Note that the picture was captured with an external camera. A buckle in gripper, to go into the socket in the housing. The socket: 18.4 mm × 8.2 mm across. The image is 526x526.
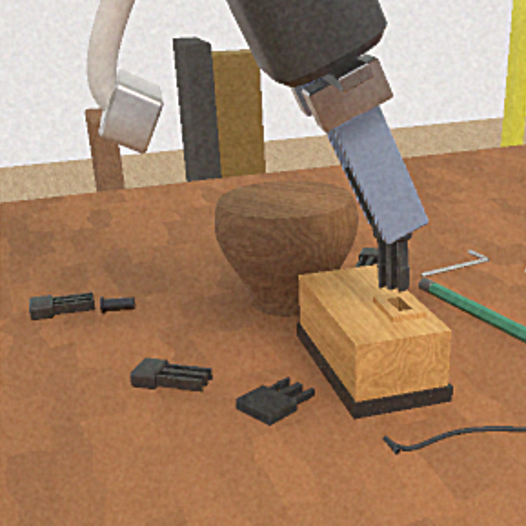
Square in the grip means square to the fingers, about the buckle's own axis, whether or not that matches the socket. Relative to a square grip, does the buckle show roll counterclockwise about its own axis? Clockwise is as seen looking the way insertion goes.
yes

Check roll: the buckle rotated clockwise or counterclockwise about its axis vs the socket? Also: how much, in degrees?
counterclockwise, 26°

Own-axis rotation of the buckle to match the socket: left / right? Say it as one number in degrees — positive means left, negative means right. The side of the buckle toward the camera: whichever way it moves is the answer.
+26

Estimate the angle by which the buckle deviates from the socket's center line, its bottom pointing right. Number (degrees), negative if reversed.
+3

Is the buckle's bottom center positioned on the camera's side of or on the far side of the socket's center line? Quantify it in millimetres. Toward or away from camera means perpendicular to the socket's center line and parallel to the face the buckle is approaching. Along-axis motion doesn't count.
Unclear from this view: probably between 9.0 mm to the camera's side and 2.0 mm to the far side. A closer look or another angle would help.

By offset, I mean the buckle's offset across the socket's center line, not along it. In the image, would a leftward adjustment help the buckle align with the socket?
No

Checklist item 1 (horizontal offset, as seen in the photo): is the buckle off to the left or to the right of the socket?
Left

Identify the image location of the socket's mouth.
(399, 303)

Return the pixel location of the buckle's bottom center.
(393, 288)

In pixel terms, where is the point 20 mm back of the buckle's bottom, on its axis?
(392, 252)

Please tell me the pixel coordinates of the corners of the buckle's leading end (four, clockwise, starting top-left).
(378, 288), (387, 285), (409, 289), (400, 292)

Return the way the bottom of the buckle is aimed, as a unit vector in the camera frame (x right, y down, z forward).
[0.06, 0.93, 0.36]

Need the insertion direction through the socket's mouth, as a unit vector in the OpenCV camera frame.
[0.03, 0.89, 0.46]

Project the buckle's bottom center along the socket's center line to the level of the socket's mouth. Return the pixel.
(393, 304)
